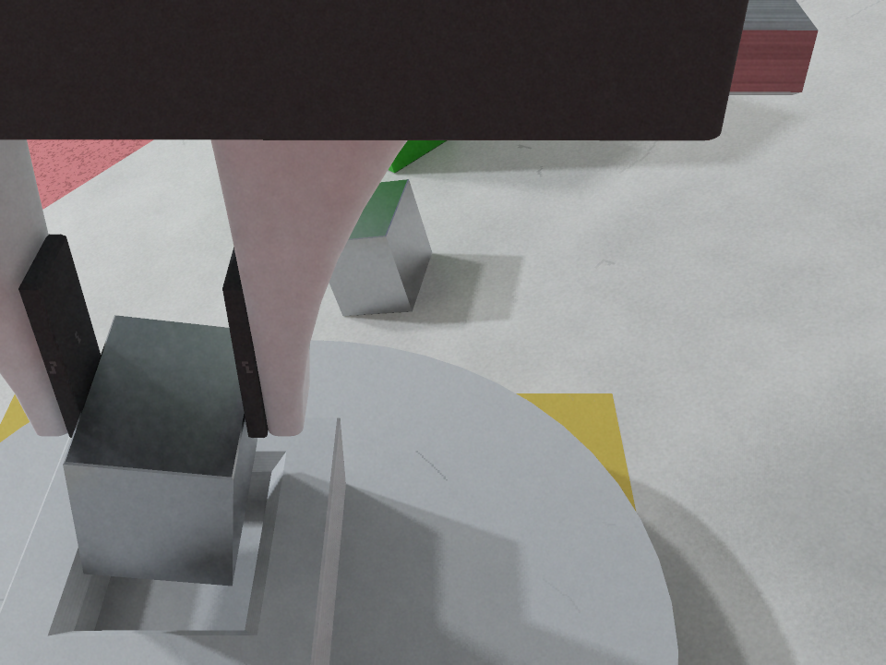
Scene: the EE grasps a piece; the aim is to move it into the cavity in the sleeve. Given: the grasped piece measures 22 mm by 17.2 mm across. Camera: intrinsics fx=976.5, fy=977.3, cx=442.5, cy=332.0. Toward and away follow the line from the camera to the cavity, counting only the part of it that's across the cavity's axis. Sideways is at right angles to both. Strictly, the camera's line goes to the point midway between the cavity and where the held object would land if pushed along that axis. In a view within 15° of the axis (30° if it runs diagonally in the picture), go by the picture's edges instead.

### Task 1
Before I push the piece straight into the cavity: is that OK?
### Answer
No. Tilt the piece's back end 6.1 degrees left and 7.7 degrees farther from the camera, pivoting on its leading end. Move the piece 2.0 mm closer to the camera. Then guide it straight in.
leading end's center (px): (176, 503)
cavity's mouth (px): (177, 535)
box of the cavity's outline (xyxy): [69, 461, 270, 620]
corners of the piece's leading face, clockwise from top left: (127, 429), (257, 442), (232, 587), (83, 574)
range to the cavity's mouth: 13.1 cm
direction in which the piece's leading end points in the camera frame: [-0.16, 0.70, 0.69]
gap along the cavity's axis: 3.5 mm
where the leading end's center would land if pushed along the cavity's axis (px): (181, 521)
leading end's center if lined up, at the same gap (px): (173, 517)
